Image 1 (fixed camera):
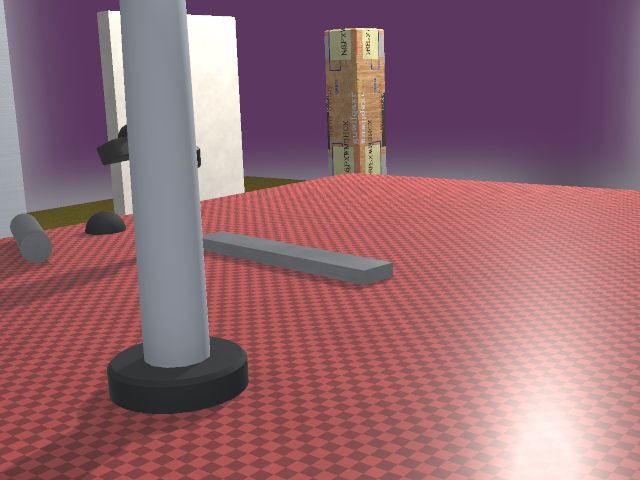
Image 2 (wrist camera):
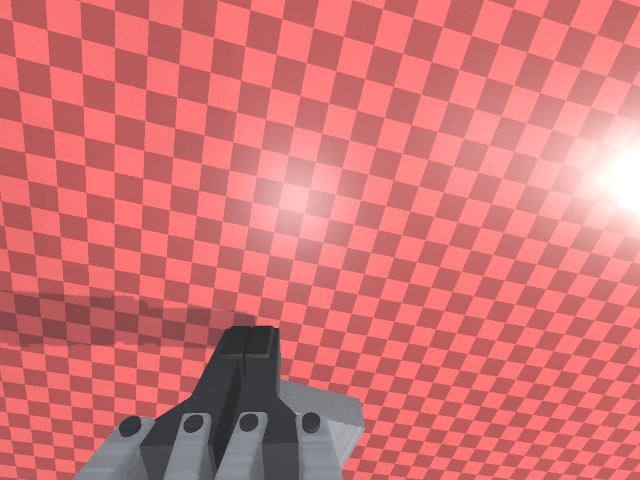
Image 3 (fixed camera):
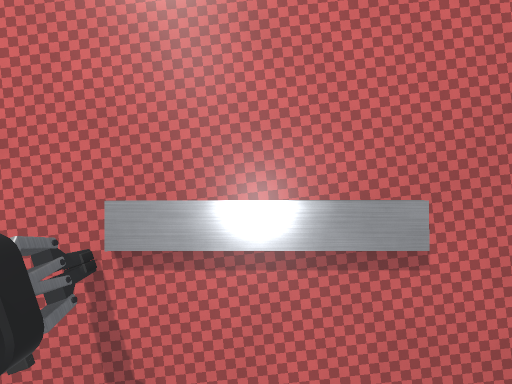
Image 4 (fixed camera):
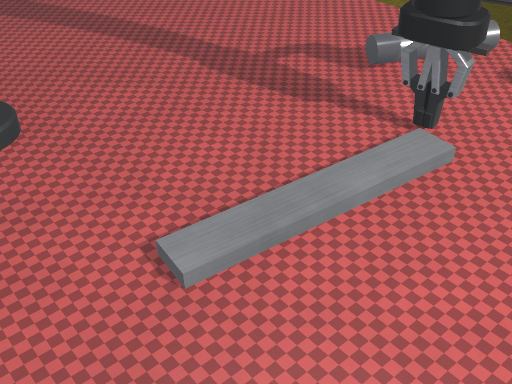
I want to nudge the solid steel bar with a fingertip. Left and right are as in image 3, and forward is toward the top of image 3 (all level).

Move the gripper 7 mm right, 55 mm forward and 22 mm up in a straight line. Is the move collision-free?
Yes
